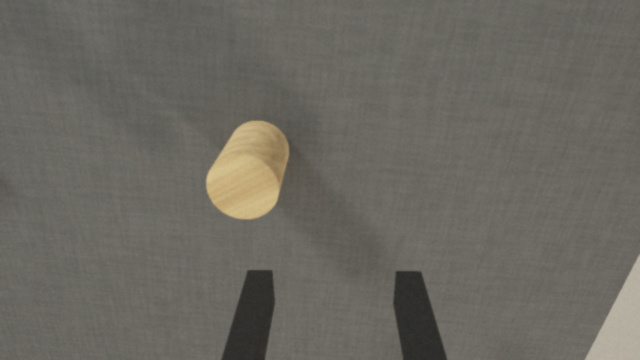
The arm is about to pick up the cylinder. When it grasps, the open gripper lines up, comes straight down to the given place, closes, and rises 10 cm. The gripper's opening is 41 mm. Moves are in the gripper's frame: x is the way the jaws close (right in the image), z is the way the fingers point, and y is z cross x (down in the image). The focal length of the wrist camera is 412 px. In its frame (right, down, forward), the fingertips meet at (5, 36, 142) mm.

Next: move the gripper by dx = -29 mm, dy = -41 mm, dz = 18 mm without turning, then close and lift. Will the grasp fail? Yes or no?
No

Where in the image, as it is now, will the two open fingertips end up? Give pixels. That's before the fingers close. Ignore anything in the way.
(190, 154) and (309, 154)
